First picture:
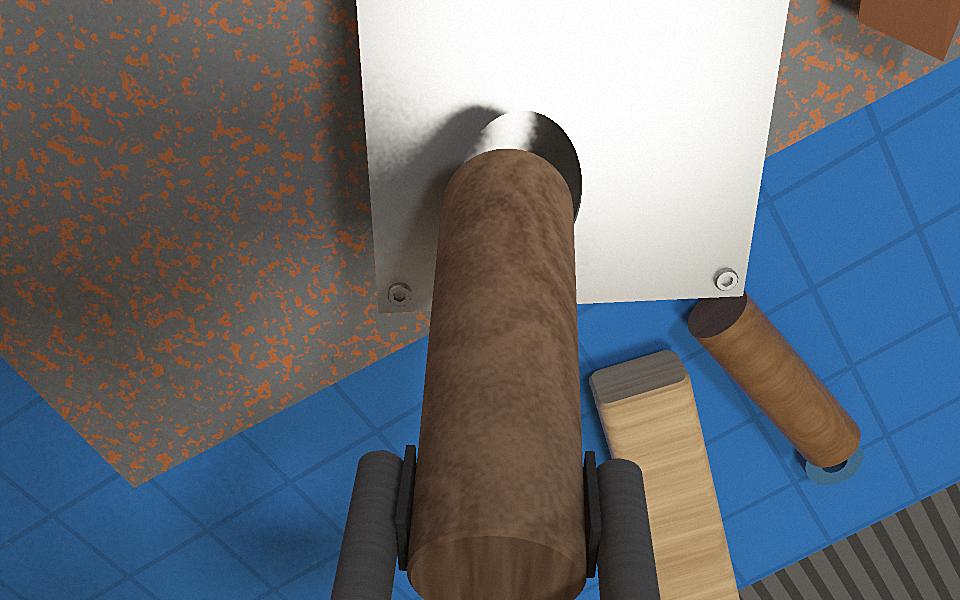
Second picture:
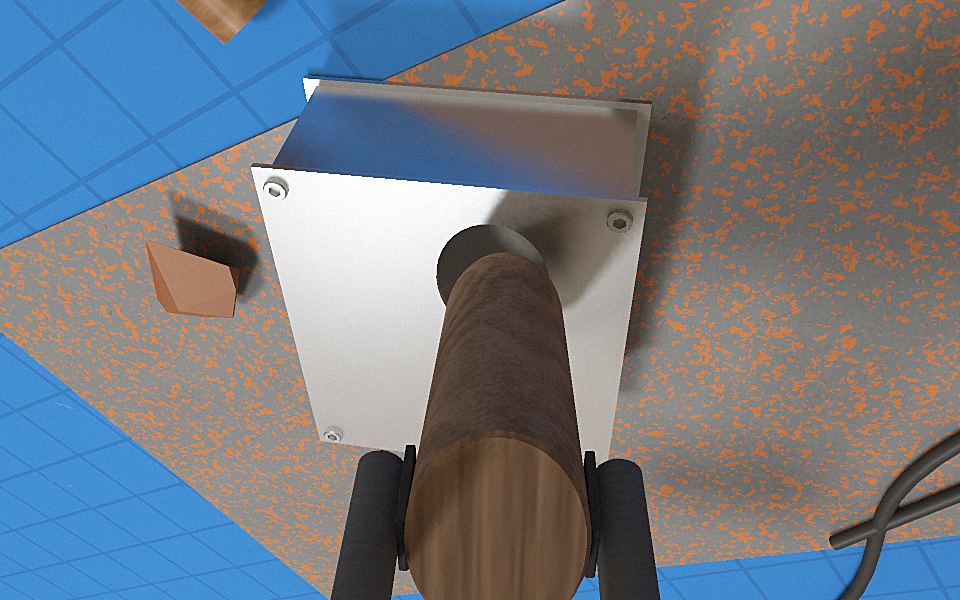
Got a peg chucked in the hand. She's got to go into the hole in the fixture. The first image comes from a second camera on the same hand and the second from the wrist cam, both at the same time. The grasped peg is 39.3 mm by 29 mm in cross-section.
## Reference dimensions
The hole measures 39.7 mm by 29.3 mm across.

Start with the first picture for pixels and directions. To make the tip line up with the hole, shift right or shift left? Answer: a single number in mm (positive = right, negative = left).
4

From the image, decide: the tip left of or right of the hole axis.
left

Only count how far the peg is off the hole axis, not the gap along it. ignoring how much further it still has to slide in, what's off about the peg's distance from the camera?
it's too close

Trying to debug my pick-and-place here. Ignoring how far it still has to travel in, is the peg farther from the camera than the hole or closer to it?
Closer

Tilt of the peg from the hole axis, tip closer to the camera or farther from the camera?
closer

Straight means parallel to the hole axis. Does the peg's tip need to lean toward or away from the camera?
It needs to lean away from the camera.

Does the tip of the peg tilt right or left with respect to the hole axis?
right

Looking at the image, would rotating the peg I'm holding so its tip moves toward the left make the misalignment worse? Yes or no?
No
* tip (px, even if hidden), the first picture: (507, 213)
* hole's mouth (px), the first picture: (520, 193)
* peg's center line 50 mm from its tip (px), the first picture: (501, 409)
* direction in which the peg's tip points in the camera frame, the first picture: [0.04, -0.78, 0.62]
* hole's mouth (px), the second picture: (492, 284)
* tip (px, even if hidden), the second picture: (503, 327)
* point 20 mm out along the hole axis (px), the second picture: (479, 341)
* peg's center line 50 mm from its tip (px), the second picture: (500, 434)
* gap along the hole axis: 14 mm
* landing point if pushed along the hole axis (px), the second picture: (511, 288)
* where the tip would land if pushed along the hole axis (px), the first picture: (500, 190)
